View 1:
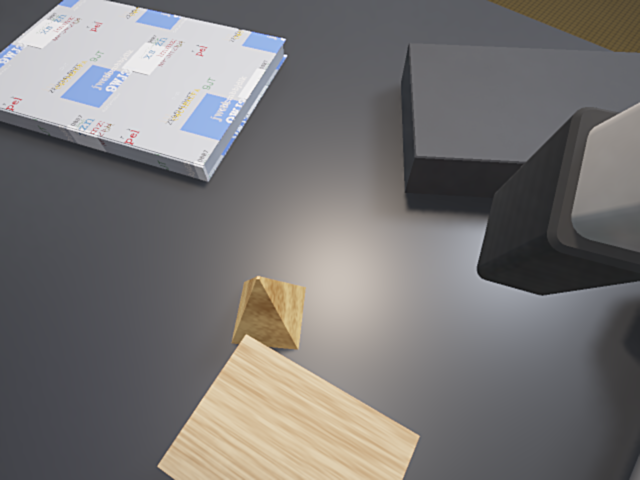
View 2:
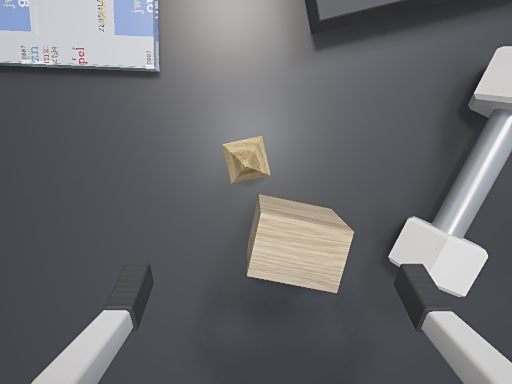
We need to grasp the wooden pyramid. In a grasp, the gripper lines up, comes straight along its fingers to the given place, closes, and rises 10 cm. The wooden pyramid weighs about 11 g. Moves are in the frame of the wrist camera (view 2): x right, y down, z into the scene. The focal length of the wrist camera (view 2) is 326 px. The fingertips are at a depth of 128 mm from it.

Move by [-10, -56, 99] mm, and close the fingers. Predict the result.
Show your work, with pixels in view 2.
Open fingertips: [182, 157] and [320, 158]
Their height above the table: 53 mm
Way in: clear.
Between the pads: nothing. They close 52 mm short of it.
Answer: The fingers miss it, and close on air.

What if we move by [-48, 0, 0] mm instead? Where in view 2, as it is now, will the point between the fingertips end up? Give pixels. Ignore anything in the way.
[153, 273]

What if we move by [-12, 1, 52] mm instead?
[248, 252]

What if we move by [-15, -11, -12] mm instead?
[235, 251]
